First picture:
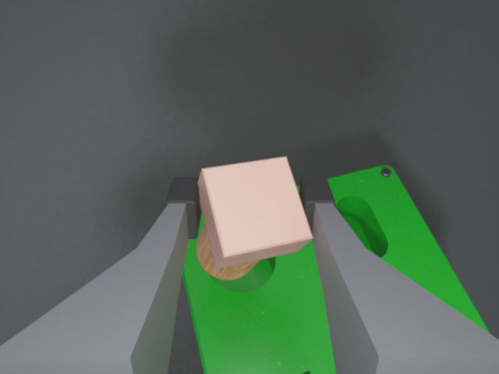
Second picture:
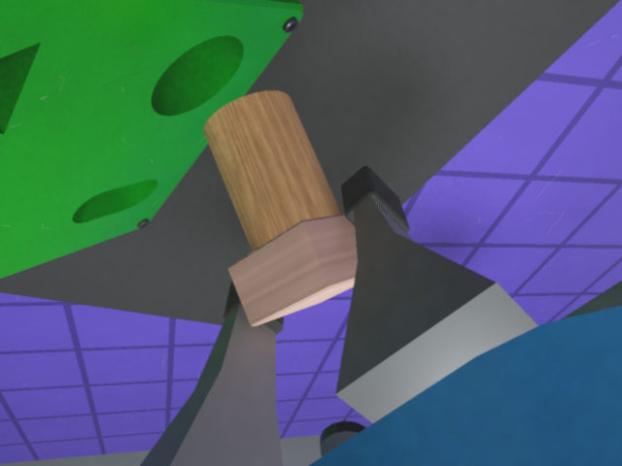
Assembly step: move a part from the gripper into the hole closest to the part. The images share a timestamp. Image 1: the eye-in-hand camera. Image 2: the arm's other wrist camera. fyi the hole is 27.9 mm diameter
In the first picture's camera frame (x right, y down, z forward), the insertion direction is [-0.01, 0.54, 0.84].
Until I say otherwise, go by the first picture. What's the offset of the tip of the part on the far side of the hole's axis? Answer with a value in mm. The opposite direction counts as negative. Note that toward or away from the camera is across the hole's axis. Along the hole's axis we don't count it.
-3.6

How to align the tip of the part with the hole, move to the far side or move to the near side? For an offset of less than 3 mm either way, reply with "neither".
Far side

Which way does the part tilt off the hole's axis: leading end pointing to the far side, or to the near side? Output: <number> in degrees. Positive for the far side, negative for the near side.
+9.5

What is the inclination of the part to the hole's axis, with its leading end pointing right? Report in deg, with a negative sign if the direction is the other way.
-11.8

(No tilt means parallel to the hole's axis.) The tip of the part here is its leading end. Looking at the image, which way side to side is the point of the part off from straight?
Left

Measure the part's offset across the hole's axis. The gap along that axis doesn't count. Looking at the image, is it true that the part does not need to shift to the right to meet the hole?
No
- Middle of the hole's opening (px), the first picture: (241, 259)
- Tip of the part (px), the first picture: (227, 249)
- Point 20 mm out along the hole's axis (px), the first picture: (240, 237)
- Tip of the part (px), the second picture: (248, 117)
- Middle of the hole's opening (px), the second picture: (199, 77)
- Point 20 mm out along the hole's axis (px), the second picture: (246, 138)
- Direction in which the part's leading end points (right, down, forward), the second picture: [-0.39, -0.90, 0.17]
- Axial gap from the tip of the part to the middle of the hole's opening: 18.0 mm
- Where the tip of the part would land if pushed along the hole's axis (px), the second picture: (203, 61)
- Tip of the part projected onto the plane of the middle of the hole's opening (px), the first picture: (228, 268)
